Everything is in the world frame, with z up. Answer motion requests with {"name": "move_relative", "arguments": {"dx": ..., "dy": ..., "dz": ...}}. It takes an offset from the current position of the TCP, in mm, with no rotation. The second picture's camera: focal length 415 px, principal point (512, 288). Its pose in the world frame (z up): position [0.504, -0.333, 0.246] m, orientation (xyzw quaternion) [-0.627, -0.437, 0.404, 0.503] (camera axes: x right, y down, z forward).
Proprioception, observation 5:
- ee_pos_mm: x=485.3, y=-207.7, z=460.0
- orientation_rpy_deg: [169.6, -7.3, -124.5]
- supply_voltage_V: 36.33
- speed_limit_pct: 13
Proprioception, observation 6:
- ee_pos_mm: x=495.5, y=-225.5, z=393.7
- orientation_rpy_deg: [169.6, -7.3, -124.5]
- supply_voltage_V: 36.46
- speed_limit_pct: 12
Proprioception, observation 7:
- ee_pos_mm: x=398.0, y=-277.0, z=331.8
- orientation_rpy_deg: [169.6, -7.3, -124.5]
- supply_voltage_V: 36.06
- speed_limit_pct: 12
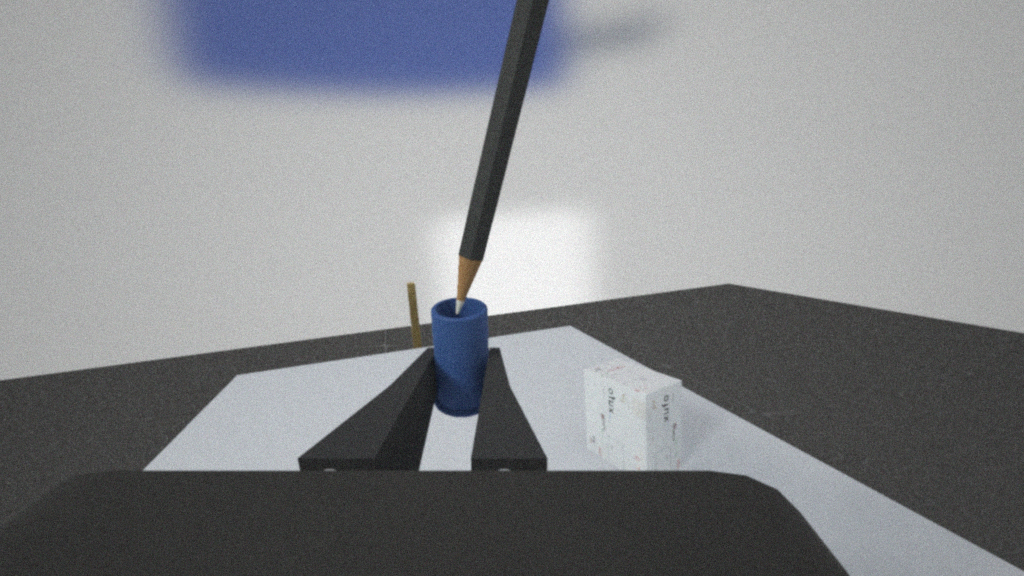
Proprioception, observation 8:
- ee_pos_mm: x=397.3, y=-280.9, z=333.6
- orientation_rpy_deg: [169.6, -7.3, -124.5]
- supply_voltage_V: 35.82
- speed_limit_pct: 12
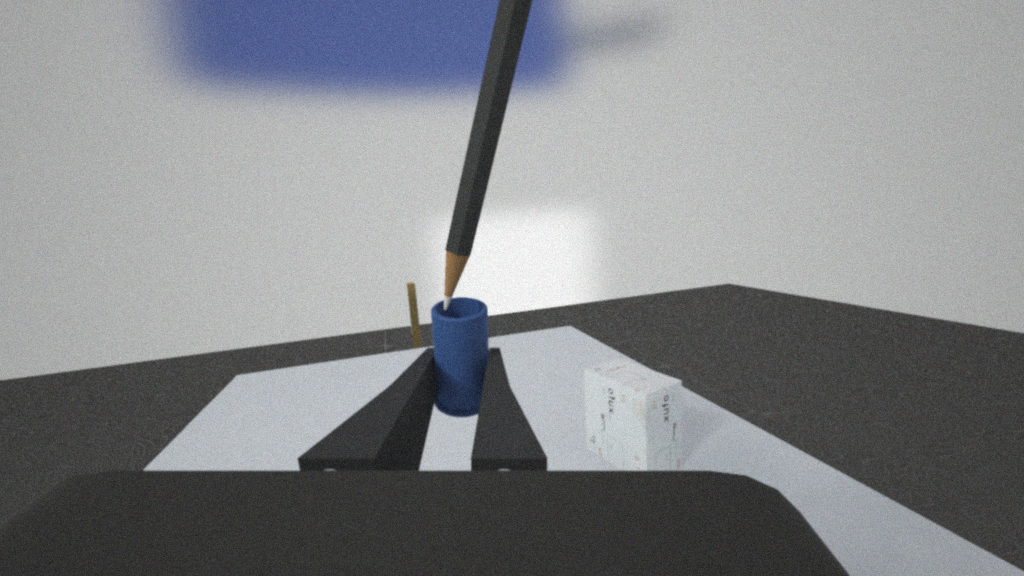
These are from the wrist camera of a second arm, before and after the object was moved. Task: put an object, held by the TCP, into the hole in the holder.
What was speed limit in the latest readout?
12%
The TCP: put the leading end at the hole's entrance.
{"name": "move_relative", "arguments": {"dx": -4.2, "dy": 5.5, "dz": -1.0}}
